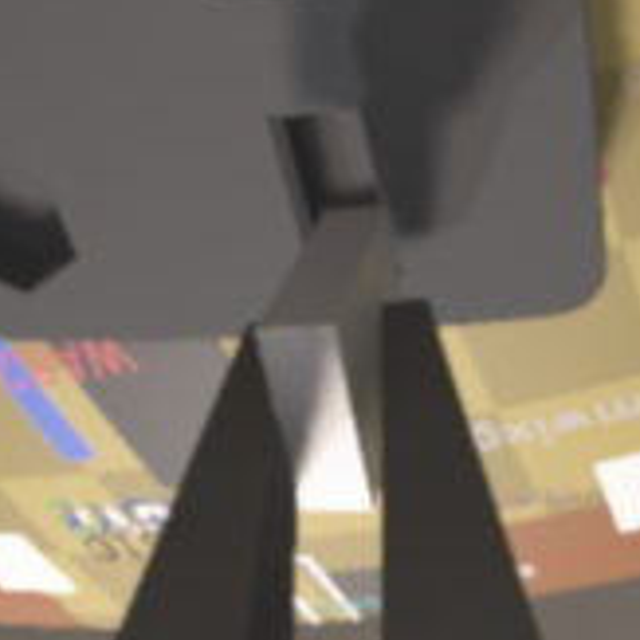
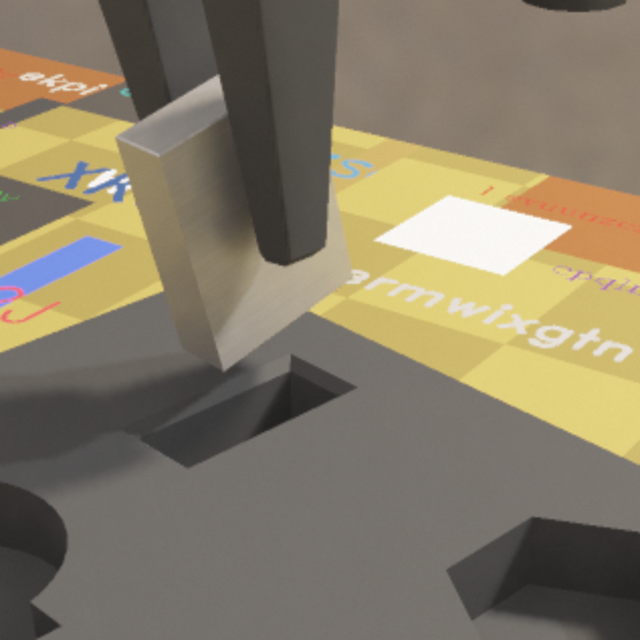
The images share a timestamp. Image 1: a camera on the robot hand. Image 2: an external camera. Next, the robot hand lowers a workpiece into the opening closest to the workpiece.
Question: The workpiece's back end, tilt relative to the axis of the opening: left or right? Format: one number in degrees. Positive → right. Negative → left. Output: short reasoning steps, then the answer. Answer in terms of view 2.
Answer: Leading end at [269, 313]
30 mm back along its center line: [229, 162]
If it were straight, that would be at [260, 144]
The difference has a component of 32.0 px left
At about 6.39 px/mm, that's 32.0 / 6.39 = 5.0 mm
Its back end leans asin(5.0 / 30) = 10° that way, so its leading end points right
Answer: -10
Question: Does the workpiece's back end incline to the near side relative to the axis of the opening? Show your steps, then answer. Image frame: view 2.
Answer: If it were straight, the workpiece would be seen about 64° from end-on
It's seen about 54° from end-on
Its back end leans 64 - 54 = 10° to the near side, so its leading end points to the far side
Answer: yes
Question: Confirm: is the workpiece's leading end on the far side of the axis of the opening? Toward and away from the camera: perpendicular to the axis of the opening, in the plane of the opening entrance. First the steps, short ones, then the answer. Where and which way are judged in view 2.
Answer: View 2: leading end at [269, 313], opening at [242, 407]
View 1: leading end at [370, 287], opening at [337, 198]
Let g be the gap along the axis, d the offset away from view 2's camera, and s the offset to the right in view 2
s ≈ 5.6 mm
In view 2 it looks 15.7 mm out along the axis: 0.87 g + 0.5 d - 0.01 s = 15.7
In view 1 it looks 8.9 mm across the axis (right is positive): 0.96 d - 0.28 s = 8.9
Solving: g = 11.8 mm, d = 10.9 mm
Answer: yes
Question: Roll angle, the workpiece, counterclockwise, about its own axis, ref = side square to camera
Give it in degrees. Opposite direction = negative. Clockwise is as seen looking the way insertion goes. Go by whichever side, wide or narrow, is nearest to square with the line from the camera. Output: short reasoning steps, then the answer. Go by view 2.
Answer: Across its leading end, its midline runs from [203, 361] to [332, 268]
Square to the camera, that would run from [182, 335] to [355, 292]
So it's rolled about 34° counterclockwise
Answer: 34
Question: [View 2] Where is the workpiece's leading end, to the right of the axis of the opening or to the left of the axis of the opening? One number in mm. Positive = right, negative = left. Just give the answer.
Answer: 5.6
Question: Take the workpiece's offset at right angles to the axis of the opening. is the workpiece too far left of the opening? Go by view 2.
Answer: no
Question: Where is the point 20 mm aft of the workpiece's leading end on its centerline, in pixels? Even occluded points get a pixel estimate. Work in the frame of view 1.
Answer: [347, 346]
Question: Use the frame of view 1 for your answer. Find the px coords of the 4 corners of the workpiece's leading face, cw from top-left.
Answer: [325, 209], [387, 204], [413, 360], [354, 363]
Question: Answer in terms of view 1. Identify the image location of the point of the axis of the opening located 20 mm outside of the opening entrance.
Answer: [320, 270]
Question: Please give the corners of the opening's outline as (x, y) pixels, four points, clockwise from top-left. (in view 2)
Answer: [136, 428], [289, 361], [342, 387], [189, 459]
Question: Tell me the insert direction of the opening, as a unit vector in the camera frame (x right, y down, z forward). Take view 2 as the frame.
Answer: [-0.01, 0.84, 0.54]
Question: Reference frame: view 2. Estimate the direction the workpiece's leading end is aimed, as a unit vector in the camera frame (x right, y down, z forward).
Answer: [0.13, 0.71, 0.69]
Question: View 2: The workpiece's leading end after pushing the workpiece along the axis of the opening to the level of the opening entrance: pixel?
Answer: [272, 374]
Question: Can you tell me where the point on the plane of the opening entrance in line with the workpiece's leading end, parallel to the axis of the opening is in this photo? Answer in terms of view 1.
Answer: [377, 245]
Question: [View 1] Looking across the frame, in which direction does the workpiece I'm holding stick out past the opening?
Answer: To the right.
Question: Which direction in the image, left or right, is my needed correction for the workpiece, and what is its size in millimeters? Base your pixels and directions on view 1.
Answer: Left, 8.5 mm
